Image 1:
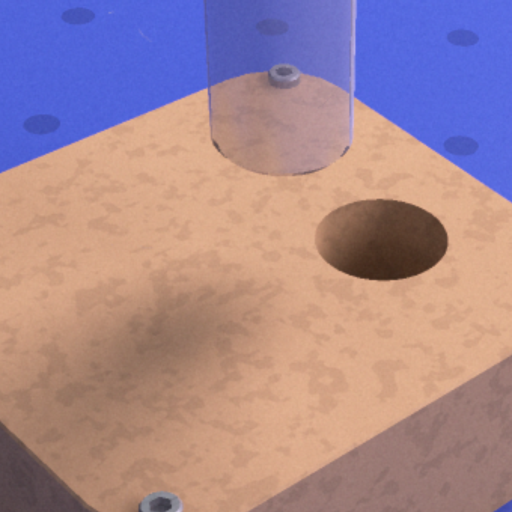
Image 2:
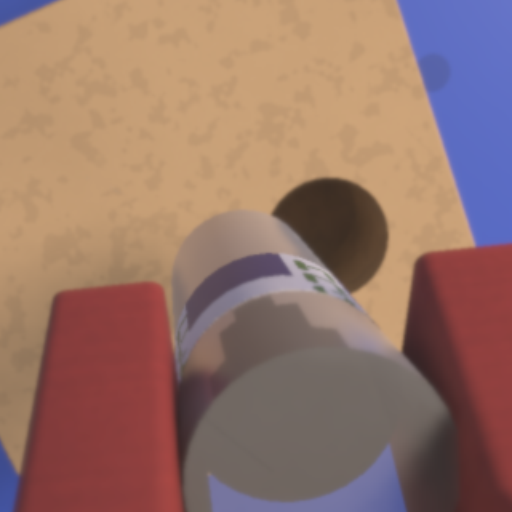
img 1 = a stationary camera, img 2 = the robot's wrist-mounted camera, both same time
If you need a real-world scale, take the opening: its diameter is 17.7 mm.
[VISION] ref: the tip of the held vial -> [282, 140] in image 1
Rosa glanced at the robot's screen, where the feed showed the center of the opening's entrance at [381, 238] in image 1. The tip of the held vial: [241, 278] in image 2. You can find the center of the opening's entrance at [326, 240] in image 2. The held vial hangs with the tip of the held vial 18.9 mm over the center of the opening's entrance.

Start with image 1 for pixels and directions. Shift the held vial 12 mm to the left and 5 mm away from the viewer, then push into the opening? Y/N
No. That move goes the wrong way. Shift the held vial 12 mm to the right and 5 mm away from the viewer. Then push it straight in.
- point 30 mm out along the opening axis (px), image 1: [383, 38]
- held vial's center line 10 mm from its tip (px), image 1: [281, 67]
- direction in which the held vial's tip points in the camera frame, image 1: [-0.10, 0.72, 0.69]
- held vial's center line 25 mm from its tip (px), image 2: [263, 332]
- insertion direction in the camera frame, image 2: [-0.01, -0.30, 0.95]
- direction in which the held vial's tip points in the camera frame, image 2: [-0.04, -0.29, 0.96]
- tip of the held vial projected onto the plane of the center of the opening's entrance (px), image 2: [232, 249]
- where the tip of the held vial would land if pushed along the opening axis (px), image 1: [287, 263]
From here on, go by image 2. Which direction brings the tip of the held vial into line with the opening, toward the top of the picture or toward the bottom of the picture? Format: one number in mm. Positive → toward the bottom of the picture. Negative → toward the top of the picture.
-1
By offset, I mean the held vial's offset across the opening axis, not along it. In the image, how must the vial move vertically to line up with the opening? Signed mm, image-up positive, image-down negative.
+1 mm
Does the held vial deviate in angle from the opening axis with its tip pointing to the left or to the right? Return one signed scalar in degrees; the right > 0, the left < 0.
-1
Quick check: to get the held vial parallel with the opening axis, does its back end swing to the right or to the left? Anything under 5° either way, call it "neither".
neither
